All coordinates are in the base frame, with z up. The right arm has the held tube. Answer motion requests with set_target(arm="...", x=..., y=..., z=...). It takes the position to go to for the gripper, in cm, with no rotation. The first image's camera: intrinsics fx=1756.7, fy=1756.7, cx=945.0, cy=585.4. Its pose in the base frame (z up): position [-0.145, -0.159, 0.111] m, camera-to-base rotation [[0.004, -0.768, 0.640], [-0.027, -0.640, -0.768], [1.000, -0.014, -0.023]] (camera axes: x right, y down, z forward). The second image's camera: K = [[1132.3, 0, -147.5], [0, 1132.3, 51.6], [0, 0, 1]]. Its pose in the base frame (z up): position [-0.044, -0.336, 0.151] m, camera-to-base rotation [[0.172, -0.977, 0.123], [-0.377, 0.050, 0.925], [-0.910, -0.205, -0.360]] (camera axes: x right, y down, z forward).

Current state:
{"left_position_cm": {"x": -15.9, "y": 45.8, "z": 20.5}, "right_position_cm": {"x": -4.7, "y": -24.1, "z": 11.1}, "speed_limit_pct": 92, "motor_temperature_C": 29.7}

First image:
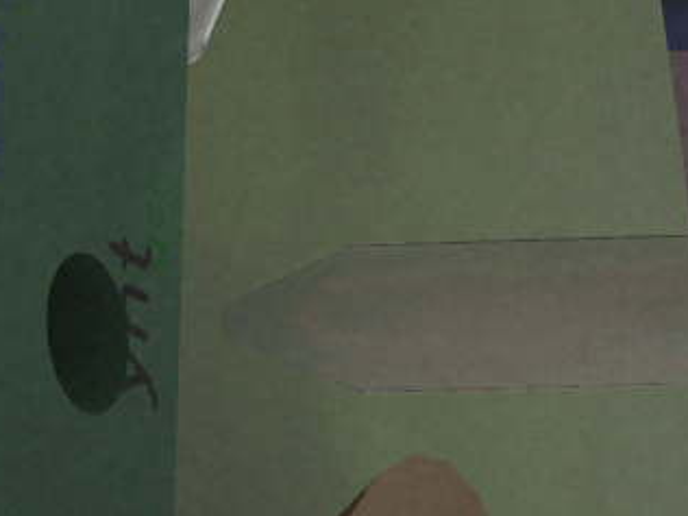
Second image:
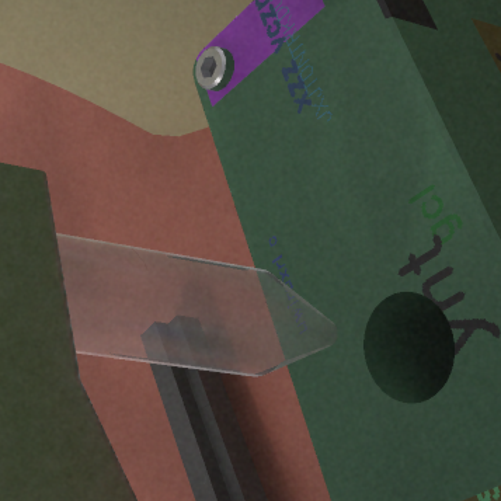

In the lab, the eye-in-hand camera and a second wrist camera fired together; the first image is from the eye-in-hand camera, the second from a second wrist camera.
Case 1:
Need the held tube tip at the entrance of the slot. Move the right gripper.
set_target(arm="right", x=-4.7, y=-24.2, z=10.0)

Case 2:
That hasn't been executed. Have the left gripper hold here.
set_target(arm="left", x=-15.9, y=45.8, z=20.5)
